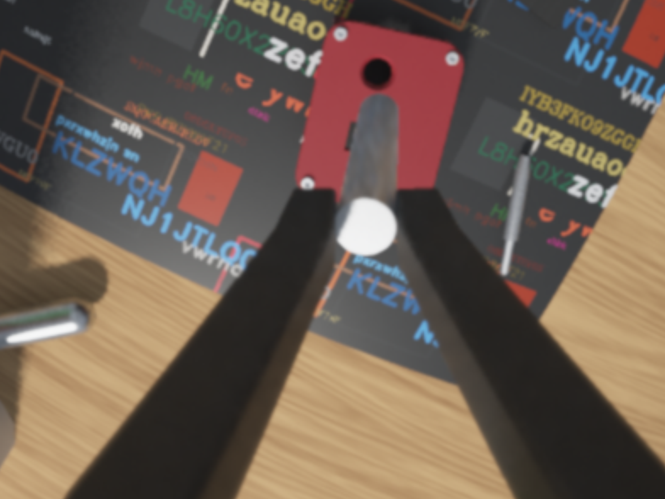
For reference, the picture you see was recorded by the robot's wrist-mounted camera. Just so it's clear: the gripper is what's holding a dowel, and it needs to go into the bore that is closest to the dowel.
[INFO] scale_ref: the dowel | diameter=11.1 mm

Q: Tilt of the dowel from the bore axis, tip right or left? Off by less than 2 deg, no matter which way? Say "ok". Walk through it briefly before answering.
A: Tip at (378, 112)
50 mm back along its center line: (370, 177)
If it were straight, that would be at (388, 169)
The difference has a component of 17.2 px left
At about 4.69 px/mm, that's 17.2 / 4.69 = 3.7 mm
Its rear end leans asin(3.7 / 50) = 4° that way, so its tip points right
Answer: Right
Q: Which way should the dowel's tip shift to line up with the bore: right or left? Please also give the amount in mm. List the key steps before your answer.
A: Tip at (378, 112), bore at (378, 72)
Gap along the axis ≈ 78.5 mm
Pushed straight in, it lands at (370, 63)
Its miss has a component of 7.4 px left
Scale that way ≈ 2.62 px/mm
Offset = 7.4 / 2.62 = 2.8 mm
Answer: Right, 2.8 mm
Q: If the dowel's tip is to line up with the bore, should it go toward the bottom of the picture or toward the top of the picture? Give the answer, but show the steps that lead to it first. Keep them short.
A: Tip at (378, 112), bore at (378, 72)
Gap along the axis ≈ 78.5 mm
Pushed straight in, it lands at (370, 63)
Its miss has a component of 9.8 px toward the top of the picture
Scale that way ≈ 2.58 px/mm
Offset = 9.8 / 2.58 = 3.8 mm
Answer: Down
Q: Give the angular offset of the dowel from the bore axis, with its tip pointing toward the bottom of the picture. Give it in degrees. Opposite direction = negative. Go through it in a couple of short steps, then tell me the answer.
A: Tip at (378, 112)
50 mm back along its center line: (370, 177)
If it were straight, that would be at (388, 169)
The difference has a component of 8.4 px toward the bottom of the picture
At about 4.43 px/mm, that's 8.4 / 4.43 = 1.9 mm
Its rear end leans asin(1.9 / 50) = 2° that way, so its tip points toward the top of the picture
Answer: -2
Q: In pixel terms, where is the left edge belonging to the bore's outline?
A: (363, 72)
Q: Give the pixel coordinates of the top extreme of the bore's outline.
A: (378, 58)
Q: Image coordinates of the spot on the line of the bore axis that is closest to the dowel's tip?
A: (388, 125)
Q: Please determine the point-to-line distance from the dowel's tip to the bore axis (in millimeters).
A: 4.7 mm
